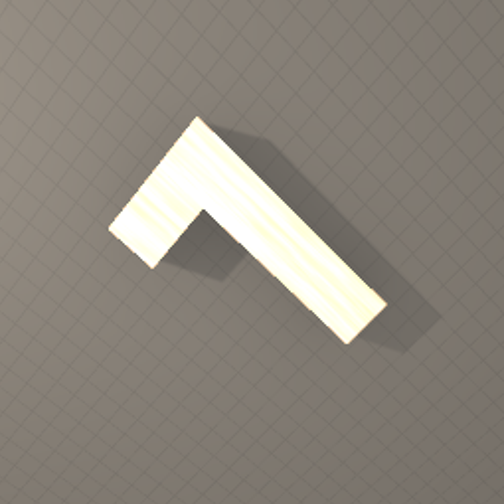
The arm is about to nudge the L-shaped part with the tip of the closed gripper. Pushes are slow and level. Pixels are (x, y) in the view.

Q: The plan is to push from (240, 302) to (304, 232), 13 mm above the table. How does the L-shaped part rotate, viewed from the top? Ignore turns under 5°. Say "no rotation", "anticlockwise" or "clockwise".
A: anticlockwise
